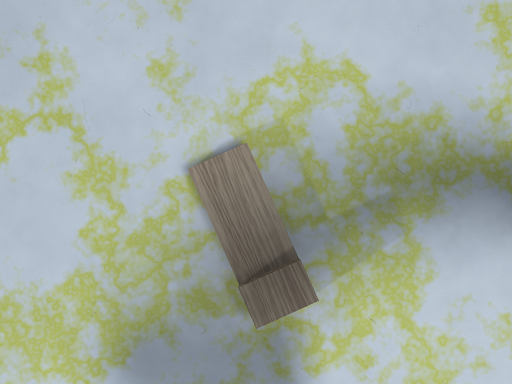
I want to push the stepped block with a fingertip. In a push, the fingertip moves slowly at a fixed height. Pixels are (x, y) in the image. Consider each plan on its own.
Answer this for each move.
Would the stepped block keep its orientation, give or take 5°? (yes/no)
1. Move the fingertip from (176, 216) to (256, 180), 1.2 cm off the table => no
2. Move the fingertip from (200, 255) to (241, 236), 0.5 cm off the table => no
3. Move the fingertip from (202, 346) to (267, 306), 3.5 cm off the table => no
